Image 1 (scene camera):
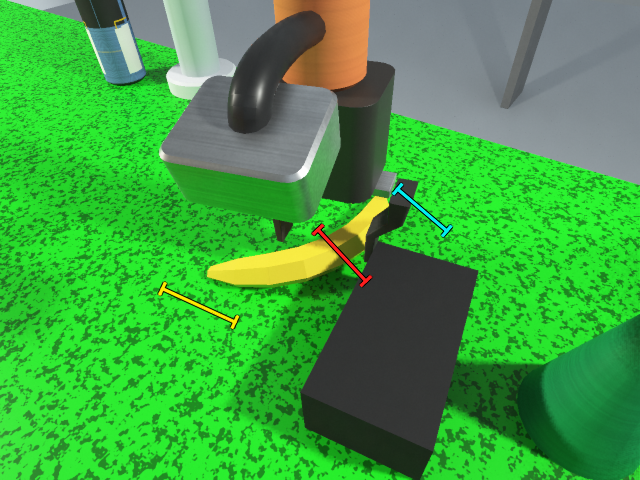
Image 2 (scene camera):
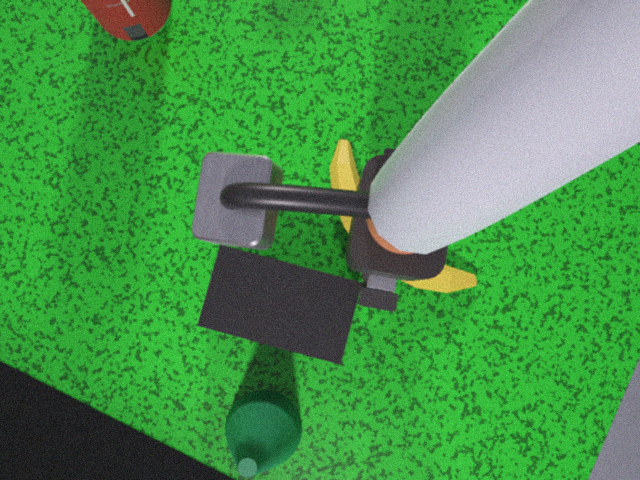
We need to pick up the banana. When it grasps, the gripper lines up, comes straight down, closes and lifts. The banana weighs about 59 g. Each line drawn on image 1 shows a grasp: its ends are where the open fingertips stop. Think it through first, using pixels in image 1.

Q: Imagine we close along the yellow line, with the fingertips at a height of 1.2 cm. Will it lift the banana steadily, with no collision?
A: Open fingertips: [162, 288] and [234, 322]
Way in: clear.
Between the pads: nothing. They close 1.8 cm to the side of it.
Answer: No.
